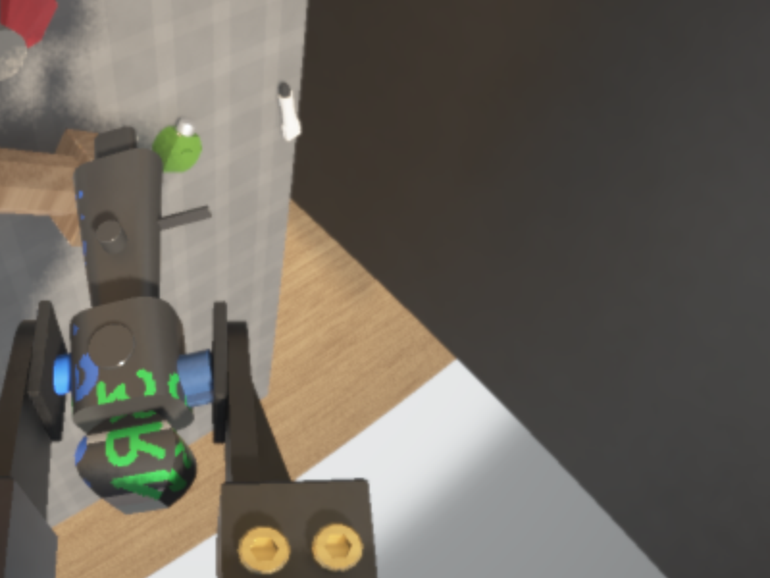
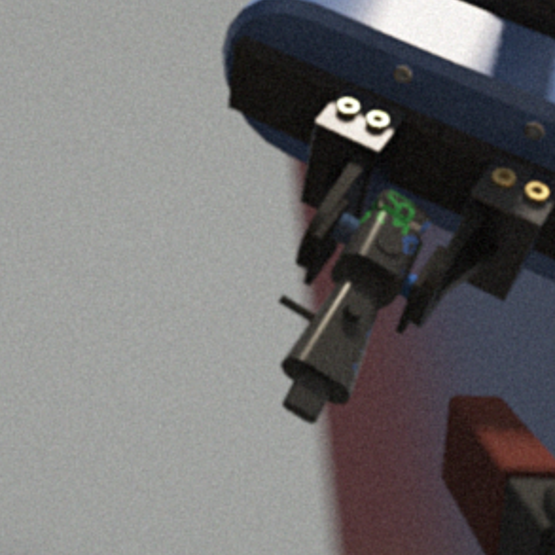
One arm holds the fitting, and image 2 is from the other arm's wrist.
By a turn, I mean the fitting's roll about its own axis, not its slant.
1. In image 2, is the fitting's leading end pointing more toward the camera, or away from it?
Toward

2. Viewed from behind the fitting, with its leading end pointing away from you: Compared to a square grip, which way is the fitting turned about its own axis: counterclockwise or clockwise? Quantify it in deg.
15° counterclockwise
